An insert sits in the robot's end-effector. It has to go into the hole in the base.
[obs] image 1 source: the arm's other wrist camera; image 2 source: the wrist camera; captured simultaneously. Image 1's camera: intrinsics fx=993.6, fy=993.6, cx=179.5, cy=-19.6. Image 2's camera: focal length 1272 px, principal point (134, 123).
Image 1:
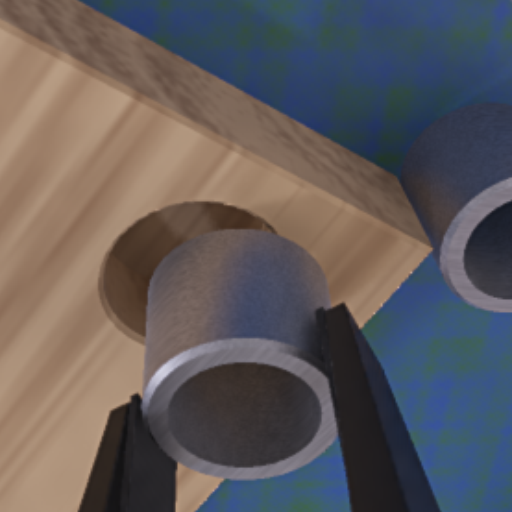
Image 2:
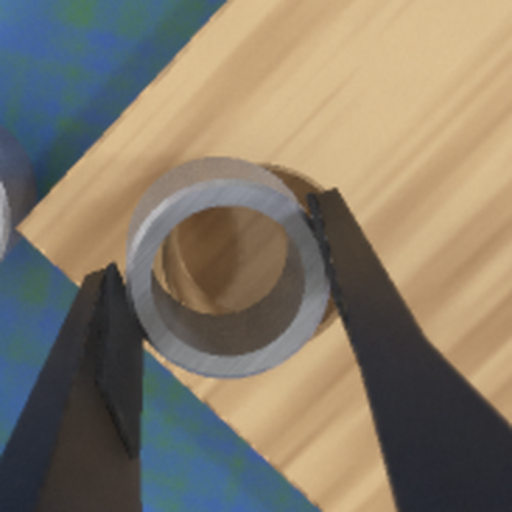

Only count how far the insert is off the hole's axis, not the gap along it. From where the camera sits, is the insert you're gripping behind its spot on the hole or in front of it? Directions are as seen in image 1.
Behind
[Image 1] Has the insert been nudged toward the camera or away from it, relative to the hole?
Away from it
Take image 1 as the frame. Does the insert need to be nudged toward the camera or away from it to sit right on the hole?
Toward it
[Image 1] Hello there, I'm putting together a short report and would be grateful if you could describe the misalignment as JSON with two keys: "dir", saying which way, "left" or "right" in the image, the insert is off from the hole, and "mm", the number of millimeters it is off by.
{"dir": "right", "mm": 5.9}
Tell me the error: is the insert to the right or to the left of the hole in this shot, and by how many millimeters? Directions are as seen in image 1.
To the right, 5.9 millimeters
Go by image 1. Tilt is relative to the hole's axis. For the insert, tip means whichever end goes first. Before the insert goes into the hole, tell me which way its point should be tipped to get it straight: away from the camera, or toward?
Away
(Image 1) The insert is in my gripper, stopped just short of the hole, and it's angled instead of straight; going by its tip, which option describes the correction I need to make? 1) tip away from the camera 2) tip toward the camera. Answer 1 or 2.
1
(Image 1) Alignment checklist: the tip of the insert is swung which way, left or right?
right
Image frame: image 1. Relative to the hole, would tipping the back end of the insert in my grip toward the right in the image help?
Yes
